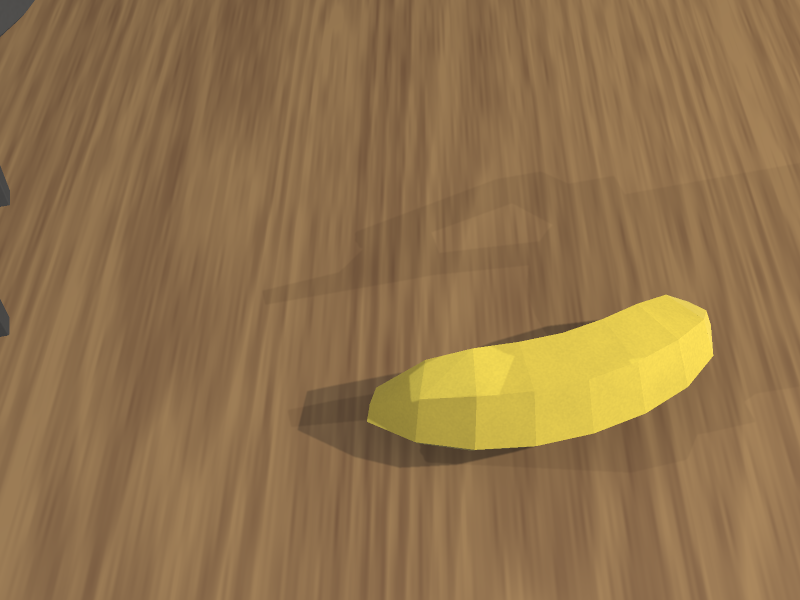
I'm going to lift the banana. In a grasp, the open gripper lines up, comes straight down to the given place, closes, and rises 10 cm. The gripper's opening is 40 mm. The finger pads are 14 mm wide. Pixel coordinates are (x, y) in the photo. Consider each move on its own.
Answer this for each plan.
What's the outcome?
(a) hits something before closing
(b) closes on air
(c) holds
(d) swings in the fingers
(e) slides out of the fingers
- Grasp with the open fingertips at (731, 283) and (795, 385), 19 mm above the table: b
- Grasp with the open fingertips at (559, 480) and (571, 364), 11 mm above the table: a
